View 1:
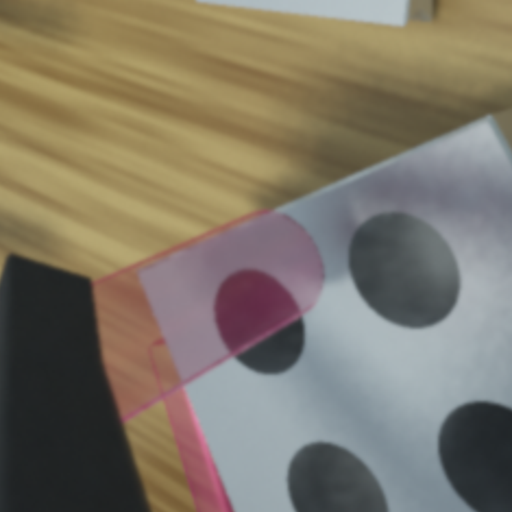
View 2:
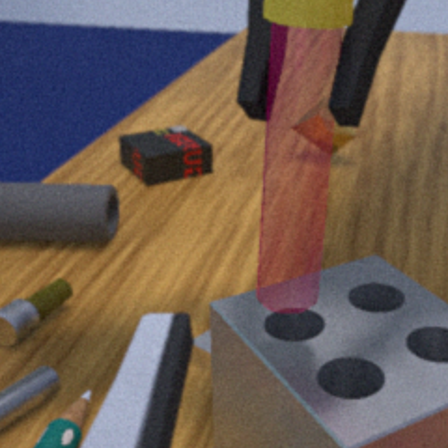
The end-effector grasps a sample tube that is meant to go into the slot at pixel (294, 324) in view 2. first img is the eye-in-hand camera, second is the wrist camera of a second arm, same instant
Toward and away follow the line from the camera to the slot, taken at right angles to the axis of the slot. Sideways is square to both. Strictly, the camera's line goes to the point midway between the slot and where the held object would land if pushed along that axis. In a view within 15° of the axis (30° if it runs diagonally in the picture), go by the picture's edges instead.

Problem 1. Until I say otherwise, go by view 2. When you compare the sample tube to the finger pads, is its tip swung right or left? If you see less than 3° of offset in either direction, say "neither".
Left
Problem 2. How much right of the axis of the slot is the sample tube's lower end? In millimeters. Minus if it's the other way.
-2
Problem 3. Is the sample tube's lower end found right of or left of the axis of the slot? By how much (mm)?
2 mm left
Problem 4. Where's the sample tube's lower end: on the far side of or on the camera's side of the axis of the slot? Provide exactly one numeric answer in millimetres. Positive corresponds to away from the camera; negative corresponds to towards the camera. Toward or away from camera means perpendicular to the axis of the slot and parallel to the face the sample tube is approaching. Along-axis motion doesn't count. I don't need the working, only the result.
-13
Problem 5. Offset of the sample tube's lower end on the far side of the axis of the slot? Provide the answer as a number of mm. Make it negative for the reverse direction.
-13
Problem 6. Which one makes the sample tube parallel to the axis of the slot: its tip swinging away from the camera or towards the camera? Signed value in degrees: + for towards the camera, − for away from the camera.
1.3
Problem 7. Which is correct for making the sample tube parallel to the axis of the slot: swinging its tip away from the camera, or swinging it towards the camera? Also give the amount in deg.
1.3° towards
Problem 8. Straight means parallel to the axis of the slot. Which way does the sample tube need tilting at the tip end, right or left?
Right
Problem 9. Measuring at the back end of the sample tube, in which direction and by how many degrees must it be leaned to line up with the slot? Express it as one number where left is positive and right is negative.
+3.4°
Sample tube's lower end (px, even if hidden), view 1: [278, 261]
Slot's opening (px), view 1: [402, 269]
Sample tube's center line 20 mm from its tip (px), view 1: [203, 300]
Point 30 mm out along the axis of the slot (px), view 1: [309, 319]
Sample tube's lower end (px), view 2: [287, 298]
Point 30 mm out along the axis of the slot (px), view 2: [295, 230]
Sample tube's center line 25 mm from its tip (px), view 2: [293, 214]
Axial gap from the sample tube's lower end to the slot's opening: 16 mm
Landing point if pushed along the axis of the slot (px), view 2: [286, 349]
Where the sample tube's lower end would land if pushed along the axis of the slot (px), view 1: [327, 240]
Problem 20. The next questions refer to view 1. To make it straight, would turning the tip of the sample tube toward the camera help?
No
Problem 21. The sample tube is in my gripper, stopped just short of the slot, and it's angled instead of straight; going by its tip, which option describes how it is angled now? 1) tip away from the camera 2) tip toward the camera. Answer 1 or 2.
2
